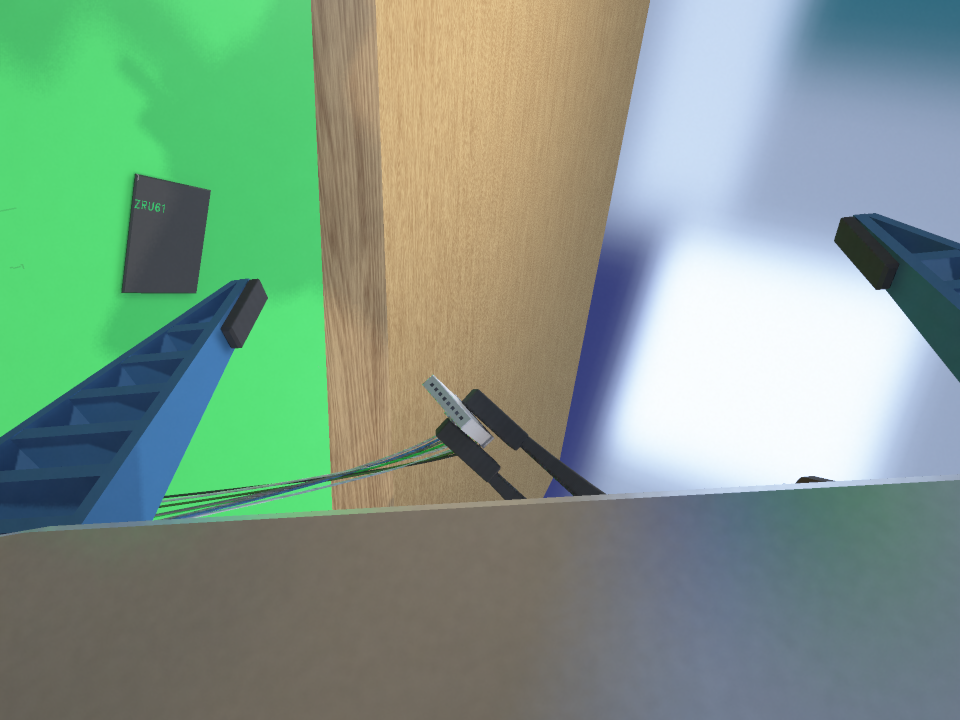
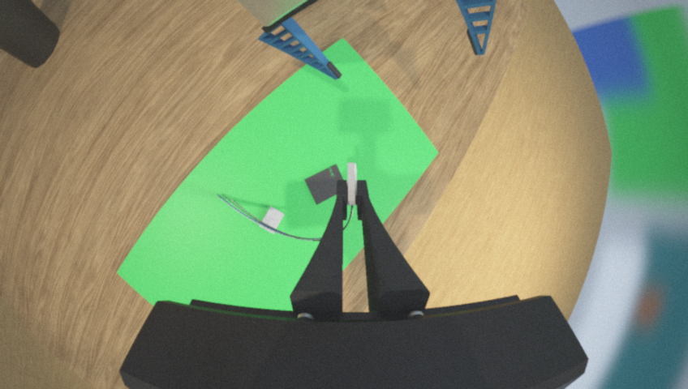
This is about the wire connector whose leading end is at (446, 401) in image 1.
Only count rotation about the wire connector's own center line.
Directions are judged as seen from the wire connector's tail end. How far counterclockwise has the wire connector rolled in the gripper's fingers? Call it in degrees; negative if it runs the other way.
6
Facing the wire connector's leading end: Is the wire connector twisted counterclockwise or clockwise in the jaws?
Clockwise
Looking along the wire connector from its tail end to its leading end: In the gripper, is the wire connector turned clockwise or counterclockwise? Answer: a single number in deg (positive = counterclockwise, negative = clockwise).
6
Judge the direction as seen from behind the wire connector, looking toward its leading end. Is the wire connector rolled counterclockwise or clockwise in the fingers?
Counterclockwise
